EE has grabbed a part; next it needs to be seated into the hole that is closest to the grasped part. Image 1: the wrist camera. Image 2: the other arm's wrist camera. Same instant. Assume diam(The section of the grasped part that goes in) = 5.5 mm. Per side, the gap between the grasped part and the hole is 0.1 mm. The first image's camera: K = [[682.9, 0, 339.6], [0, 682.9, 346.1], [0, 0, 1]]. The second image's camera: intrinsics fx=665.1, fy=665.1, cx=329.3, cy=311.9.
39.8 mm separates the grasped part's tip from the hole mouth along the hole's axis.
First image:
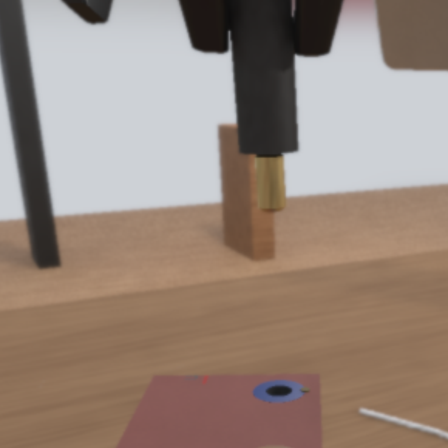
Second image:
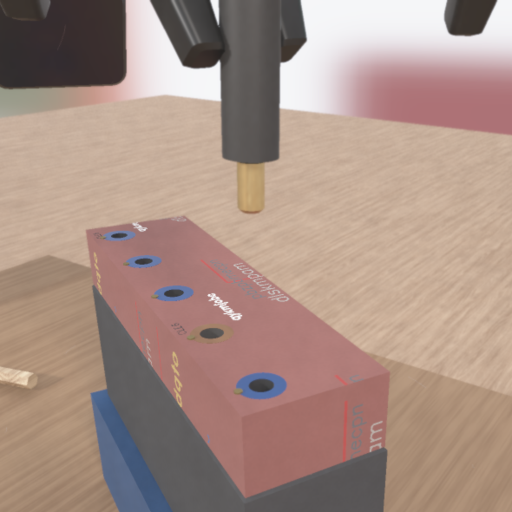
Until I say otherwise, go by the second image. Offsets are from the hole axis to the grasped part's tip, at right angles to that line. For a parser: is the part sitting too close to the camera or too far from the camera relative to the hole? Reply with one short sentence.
It is too far from the camera.

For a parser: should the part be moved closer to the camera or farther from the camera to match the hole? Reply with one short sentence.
It should be moved closer to the camera.

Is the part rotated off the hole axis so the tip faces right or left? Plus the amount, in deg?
left, 1 degree
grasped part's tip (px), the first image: [272, 210]
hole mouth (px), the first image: [279, 391]
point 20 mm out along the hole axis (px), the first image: [276, 303]
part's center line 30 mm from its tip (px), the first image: [262, 40]
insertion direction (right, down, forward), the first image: [-0.01, 0.93, 0.37]
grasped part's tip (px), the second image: [251, 211]
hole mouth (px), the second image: [261, 385]
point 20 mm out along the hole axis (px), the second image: [259, 305]
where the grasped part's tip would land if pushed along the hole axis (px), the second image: [256, 379]
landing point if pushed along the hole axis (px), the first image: [278, 396]

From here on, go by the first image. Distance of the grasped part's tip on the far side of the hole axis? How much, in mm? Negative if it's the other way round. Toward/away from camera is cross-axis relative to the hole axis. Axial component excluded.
-2.8

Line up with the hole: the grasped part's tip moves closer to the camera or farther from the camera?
farther

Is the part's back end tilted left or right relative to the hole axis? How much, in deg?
left, 2 degrees

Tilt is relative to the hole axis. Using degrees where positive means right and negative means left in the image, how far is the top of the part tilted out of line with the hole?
-2°
